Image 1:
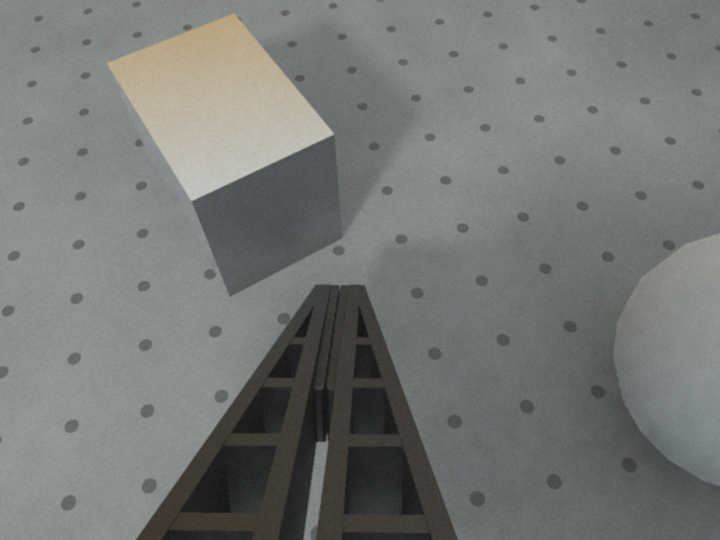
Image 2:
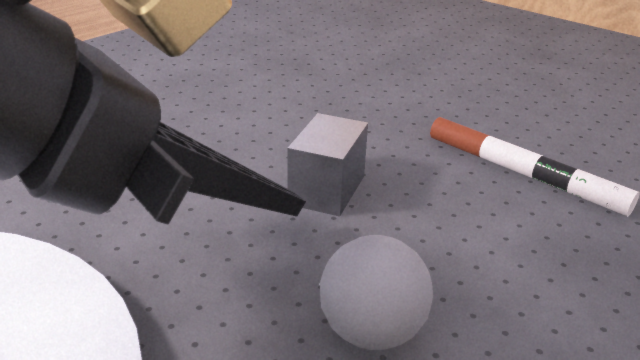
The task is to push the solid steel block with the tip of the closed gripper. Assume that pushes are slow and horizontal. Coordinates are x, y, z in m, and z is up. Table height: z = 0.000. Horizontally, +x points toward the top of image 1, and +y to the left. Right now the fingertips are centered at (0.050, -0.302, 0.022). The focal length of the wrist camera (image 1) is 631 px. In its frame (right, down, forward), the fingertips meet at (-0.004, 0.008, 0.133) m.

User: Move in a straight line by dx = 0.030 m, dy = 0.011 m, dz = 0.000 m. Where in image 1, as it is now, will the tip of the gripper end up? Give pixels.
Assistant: (296, 193)

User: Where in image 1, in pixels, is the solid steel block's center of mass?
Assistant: (231, 156)

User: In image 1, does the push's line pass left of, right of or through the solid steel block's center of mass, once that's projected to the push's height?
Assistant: Right of it

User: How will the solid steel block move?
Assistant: It slides, and turns counterclockwise by about 5° (seen from above).
